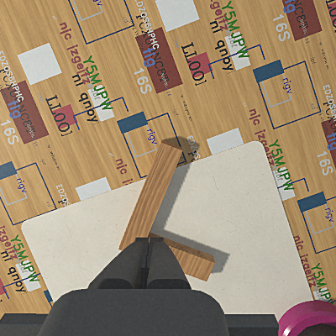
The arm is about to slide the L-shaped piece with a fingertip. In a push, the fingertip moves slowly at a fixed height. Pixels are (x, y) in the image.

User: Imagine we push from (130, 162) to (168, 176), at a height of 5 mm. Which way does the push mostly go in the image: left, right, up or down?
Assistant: right

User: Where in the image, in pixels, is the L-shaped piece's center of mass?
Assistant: (160, 221)

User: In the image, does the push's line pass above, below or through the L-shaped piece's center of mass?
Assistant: Above it

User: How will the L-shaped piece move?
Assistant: It slides, and turns clockwise by about 20° (seen from above).
